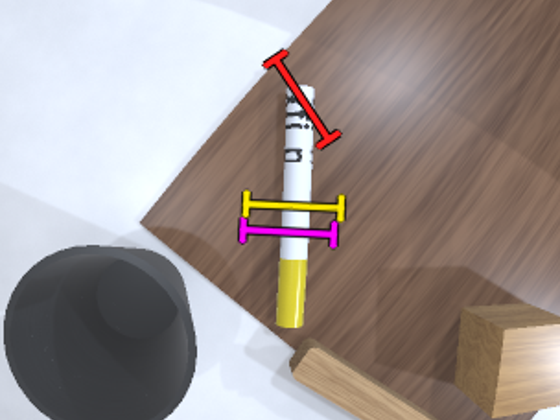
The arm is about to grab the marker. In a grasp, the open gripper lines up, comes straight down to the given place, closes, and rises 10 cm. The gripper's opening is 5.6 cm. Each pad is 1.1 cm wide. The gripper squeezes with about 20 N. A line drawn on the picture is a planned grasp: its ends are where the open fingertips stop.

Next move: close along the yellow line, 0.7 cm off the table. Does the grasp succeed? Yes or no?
Yes
